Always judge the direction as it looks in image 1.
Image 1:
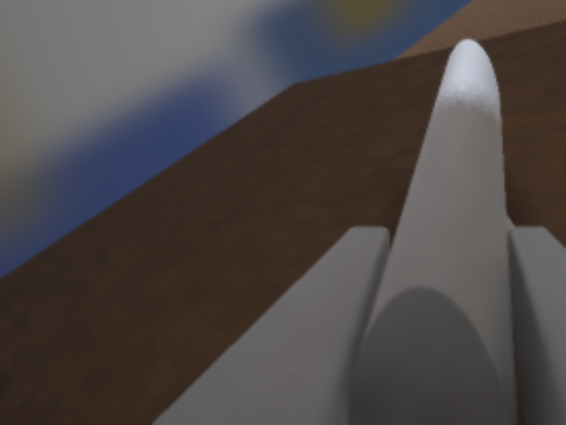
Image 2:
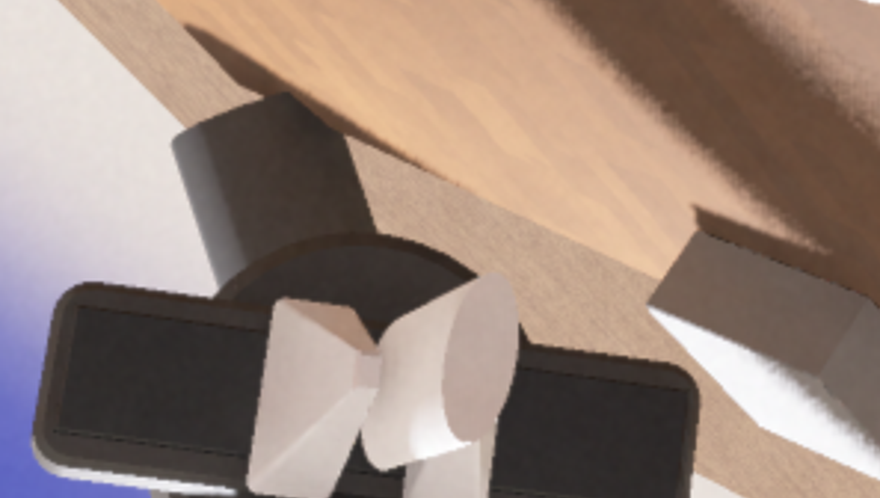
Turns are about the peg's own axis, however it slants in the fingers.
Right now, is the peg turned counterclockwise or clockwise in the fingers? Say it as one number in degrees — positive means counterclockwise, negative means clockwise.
3
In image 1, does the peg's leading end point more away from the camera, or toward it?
Away
